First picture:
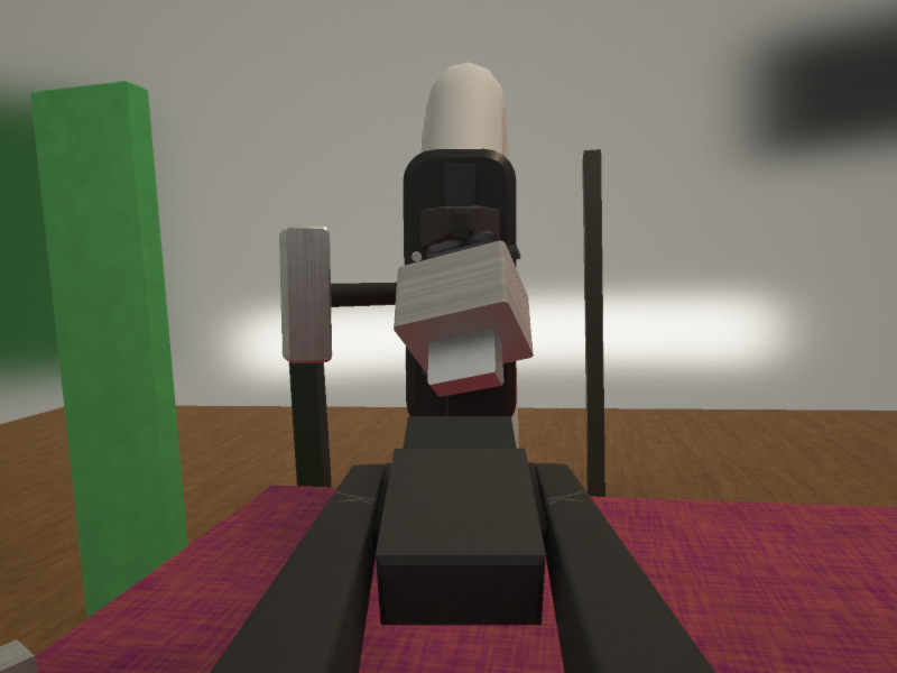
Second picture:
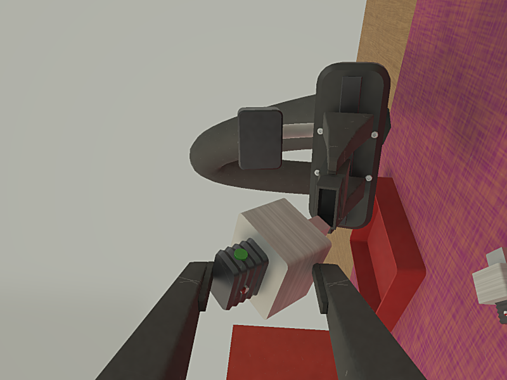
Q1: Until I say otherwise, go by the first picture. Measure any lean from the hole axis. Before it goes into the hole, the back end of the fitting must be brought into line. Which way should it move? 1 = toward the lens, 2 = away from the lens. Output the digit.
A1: 2

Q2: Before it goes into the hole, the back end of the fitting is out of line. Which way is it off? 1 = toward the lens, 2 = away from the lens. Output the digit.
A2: 1

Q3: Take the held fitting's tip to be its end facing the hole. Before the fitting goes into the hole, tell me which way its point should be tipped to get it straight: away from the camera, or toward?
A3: Toward

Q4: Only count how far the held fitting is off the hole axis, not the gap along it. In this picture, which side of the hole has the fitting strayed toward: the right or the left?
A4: It has strayed toward the right.

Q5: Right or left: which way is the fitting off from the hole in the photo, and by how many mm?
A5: Right, 1.8 mm
